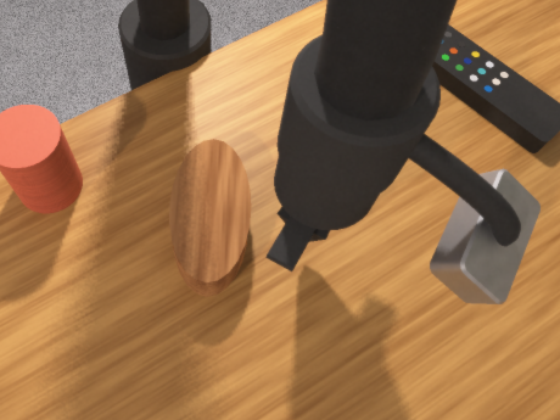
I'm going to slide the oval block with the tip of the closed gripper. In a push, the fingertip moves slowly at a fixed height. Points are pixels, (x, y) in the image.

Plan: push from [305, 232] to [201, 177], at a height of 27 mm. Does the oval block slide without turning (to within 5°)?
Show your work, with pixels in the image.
In the image, it goes mostly left.
The center of mass is at [210, 215].
The push's line passes above the center of mass.
Pushing left, above the center of mass, turns it counterclockwise.
Answer: No
